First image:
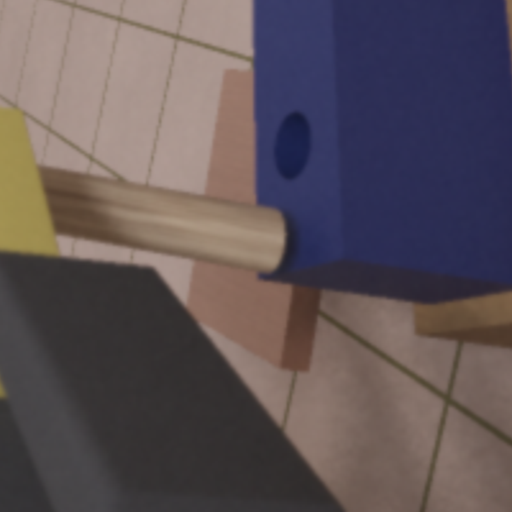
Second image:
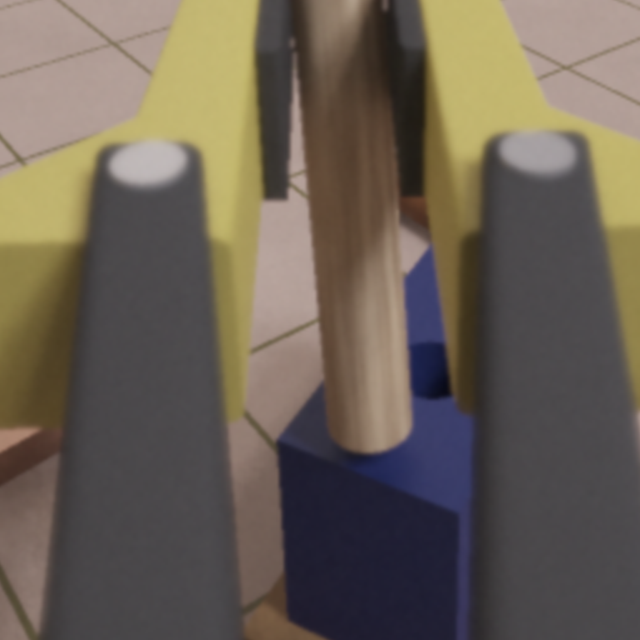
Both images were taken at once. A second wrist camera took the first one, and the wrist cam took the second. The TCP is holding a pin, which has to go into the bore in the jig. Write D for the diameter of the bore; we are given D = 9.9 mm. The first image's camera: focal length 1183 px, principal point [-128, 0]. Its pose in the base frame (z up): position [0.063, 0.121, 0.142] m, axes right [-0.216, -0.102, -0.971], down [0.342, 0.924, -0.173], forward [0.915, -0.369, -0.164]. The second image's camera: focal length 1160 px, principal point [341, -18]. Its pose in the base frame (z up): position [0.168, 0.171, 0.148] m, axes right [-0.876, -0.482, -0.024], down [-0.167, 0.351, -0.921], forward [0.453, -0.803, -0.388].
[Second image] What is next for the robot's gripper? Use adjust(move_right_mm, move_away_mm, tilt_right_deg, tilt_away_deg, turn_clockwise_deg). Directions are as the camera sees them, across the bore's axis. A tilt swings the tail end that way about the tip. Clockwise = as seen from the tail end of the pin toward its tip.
adjust(7.0, 12.3, 3, -5, 0)
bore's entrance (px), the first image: [292, 145]
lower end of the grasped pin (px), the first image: [269, 240]
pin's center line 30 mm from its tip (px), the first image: [63, 202]
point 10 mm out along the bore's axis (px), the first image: [228, 135]
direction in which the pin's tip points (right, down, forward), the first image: [0.98, 0.19, 0.07]
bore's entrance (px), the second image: [431, 369]
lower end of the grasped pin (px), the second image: [369, 423]
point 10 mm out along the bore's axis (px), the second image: [432, 301]
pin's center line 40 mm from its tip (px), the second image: [343, 84]
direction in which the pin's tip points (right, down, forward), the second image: [0.07, 0.95, 0.31]
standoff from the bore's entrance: 3.4 mm
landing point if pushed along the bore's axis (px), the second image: [370, 446]
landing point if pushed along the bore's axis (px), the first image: [291, 244]
